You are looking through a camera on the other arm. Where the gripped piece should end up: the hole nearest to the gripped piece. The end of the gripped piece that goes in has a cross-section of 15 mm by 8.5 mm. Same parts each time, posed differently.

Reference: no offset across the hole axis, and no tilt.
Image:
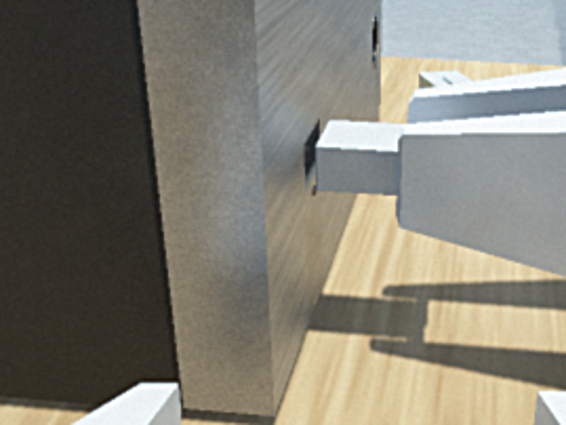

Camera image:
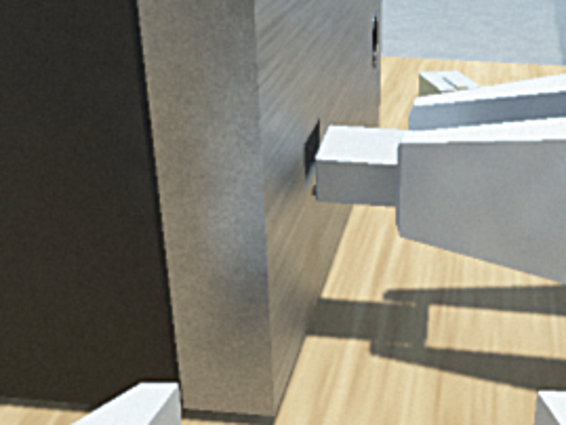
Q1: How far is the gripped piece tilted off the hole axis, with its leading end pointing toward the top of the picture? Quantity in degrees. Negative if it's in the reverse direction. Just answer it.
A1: 0
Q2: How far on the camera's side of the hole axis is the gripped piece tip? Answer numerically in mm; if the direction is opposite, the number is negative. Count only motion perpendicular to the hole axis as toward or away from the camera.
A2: 1
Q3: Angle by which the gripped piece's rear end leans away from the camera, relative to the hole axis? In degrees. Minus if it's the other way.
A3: 0
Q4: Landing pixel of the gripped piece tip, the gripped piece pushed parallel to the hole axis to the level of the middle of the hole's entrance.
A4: (311, 161)
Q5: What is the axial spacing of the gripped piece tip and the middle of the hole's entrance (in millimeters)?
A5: 2 mm

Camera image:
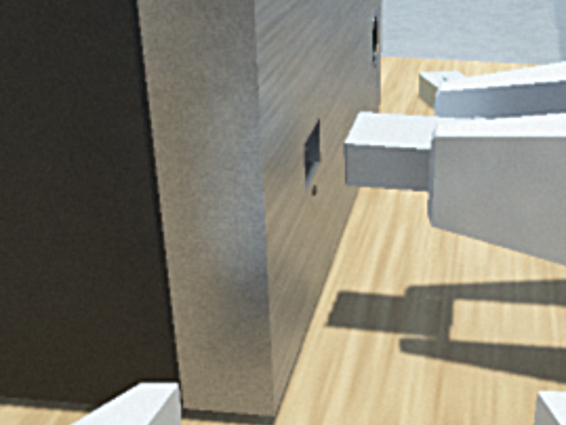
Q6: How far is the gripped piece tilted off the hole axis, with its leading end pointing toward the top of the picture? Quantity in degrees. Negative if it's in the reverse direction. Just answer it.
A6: 1
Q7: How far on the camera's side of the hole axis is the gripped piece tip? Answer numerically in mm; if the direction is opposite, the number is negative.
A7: -2
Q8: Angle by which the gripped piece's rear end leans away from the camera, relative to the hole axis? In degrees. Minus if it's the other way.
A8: -2
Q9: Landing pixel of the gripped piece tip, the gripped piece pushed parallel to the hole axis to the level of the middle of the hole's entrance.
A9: (314, 145)
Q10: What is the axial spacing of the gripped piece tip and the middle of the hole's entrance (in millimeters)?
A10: 7 mm

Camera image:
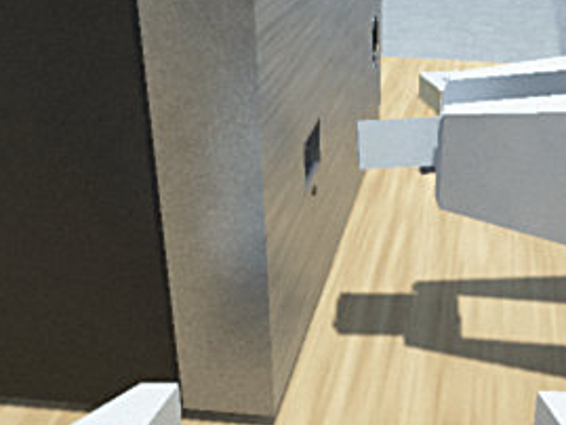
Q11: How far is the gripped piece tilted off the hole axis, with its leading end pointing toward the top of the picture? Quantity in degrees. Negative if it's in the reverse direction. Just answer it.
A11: -6
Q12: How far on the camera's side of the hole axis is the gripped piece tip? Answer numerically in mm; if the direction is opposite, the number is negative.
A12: 1
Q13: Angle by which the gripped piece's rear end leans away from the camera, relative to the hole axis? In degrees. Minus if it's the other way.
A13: 5
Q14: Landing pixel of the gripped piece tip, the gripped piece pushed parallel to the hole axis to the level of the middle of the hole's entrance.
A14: (312, 143)
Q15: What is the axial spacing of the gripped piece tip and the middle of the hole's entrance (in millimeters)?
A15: 9 mm

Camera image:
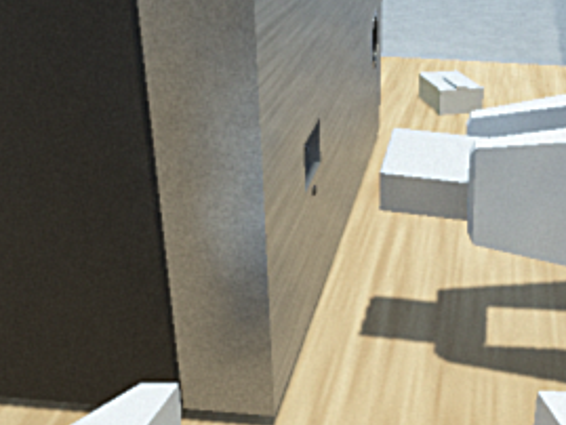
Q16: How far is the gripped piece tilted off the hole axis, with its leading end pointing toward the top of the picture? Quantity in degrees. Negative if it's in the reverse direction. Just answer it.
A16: 3
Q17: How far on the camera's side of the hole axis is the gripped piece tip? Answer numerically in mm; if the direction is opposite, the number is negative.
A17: -1
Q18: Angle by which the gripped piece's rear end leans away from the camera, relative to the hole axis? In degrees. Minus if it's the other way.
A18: -2
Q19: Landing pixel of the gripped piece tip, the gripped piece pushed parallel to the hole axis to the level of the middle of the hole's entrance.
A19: (313, 164)
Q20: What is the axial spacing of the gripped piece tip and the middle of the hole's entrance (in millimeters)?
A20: 14 mm

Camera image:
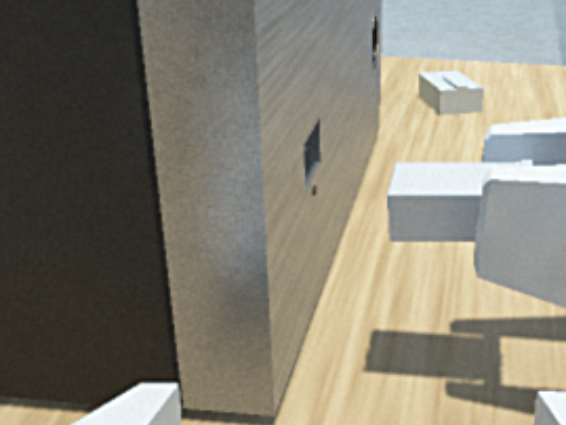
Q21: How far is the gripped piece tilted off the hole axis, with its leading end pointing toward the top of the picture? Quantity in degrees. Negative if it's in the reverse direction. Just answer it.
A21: -3
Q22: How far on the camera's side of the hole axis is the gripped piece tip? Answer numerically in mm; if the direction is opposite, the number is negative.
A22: 10
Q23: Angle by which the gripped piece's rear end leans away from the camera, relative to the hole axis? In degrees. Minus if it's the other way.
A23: -1
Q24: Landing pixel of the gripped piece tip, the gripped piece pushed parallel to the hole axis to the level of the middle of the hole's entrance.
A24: (300, 194)
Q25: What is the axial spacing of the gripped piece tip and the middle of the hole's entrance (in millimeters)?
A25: 16 mm
